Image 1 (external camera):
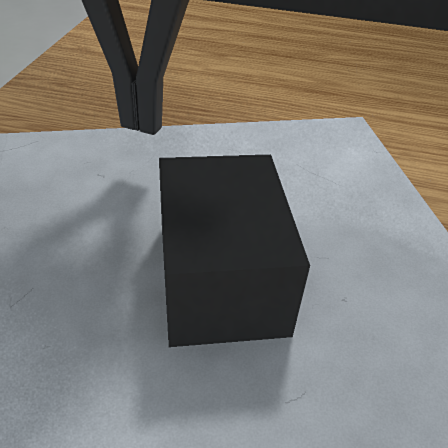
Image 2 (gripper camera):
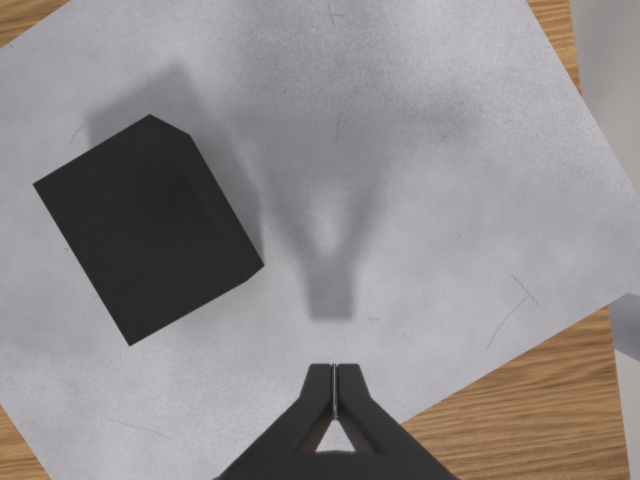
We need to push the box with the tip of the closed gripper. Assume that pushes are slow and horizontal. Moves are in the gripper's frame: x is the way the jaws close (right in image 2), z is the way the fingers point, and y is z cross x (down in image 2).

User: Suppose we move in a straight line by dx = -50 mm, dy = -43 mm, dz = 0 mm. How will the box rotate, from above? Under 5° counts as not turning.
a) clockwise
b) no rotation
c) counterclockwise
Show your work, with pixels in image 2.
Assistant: The push goes from (334, 375) to (201, 267).
In image 2, it goes mostly left.
The center of mass is at (162, 229). Projected to the push's height, it's at (156, 230).
The push's line passes through the center of mass.
Pushing left, through the center of mass, slides it with almost no turn.
Answer: b

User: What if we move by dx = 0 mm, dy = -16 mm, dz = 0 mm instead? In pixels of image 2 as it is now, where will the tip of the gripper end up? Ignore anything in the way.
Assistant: (333, 335)

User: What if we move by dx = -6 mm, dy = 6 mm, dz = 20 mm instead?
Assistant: (320, 371)

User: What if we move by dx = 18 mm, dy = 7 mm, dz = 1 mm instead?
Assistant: (380, 391)
